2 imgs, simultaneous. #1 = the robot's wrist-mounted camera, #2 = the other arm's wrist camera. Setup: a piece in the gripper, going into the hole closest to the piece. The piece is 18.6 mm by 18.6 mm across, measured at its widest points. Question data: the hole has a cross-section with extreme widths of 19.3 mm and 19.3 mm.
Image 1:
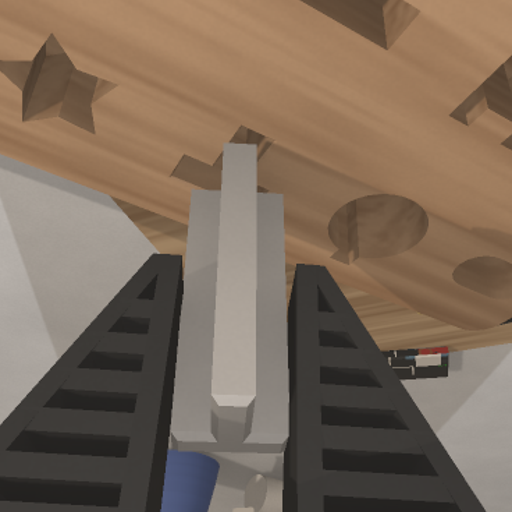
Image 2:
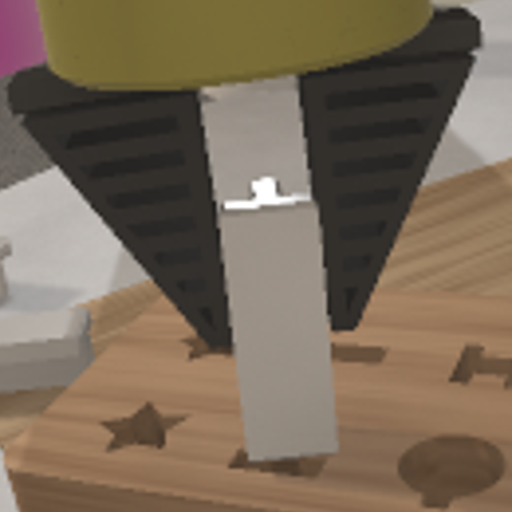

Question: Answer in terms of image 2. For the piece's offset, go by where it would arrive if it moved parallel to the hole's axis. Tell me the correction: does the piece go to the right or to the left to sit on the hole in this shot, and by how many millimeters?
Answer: To the left, 0.8 millimeters

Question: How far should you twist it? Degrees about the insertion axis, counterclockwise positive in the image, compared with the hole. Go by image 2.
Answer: -26

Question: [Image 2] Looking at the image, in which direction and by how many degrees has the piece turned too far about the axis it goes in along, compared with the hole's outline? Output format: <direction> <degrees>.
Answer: counterclockwise 26

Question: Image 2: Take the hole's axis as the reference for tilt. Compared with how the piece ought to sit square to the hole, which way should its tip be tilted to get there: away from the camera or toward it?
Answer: Away from the camera

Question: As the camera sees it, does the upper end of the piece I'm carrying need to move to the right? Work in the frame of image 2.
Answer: No
